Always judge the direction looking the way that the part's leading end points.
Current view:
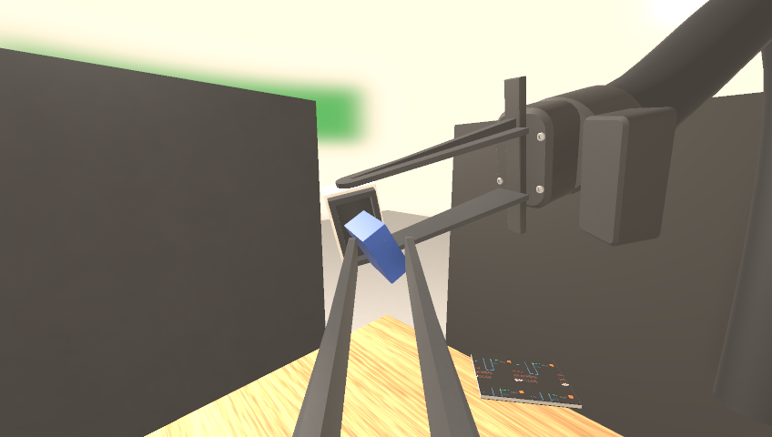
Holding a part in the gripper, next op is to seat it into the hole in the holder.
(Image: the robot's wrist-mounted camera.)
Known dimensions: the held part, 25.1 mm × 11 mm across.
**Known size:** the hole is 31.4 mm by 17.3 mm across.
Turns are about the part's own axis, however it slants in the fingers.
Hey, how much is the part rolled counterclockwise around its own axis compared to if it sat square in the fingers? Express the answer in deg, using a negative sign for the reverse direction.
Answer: 30
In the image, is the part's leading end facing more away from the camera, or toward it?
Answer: Away
